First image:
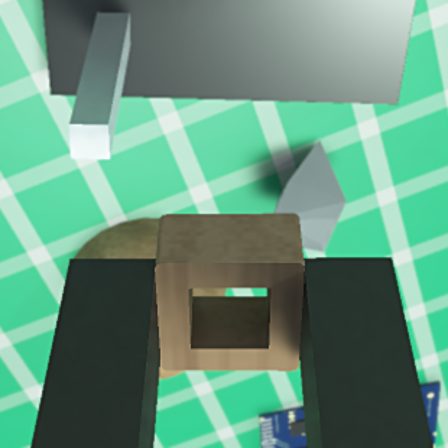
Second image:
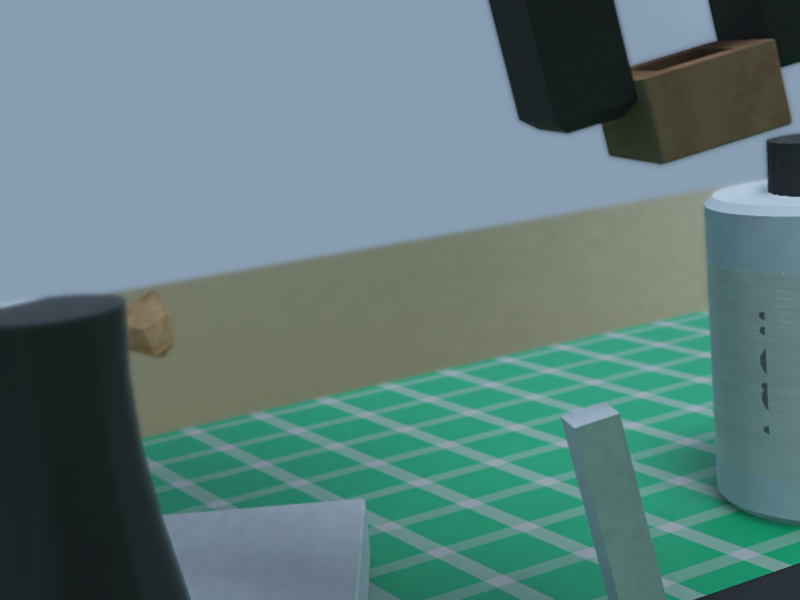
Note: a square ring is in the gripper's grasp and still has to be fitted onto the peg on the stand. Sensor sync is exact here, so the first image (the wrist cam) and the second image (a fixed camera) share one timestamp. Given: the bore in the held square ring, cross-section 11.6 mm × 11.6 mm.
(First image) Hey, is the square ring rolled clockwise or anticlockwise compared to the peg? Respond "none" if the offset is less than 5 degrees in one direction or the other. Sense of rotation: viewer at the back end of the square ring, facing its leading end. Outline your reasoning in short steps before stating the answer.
Across its leading end, its midline runs from [162, 267] to [296, 267]
Matched to the peg, that would run from [162, 265] to [296, 269]
So it's rolled about 3° anticlockwise
So: none
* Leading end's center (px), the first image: [229, 267]
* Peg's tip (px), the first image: [89, 141]
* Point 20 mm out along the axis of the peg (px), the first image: [76, 204]
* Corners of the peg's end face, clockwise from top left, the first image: [68, 124], [108, 125], [109, 159], [71, 158]
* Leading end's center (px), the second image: [697, 140]
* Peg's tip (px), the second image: [589, 414]
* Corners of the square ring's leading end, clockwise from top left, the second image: [607, 156], [730, 118], [795, 123], [660, 166]
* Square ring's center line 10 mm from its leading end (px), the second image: [682, 73]
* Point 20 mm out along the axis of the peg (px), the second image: [556, 288]
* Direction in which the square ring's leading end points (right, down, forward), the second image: [0.27, 0.94, 0.21]
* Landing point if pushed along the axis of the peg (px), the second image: [749, 364]
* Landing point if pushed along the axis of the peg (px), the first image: [229, 149]
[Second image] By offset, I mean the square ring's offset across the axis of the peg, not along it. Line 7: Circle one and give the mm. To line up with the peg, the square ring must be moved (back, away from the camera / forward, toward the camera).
Forward, toward the camera, 6.7 mm
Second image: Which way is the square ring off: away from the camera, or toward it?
away
